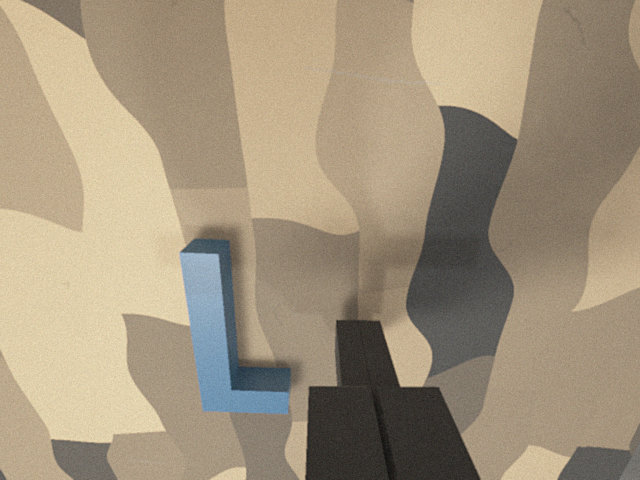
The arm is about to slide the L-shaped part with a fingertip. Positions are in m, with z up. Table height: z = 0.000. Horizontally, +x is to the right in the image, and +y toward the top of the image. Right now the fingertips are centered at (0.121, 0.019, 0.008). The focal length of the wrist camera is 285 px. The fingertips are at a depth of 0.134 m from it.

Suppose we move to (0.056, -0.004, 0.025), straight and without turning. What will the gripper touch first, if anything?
Nothing

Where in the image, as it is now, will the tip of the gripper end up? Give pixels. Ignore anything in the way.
(210, 404)
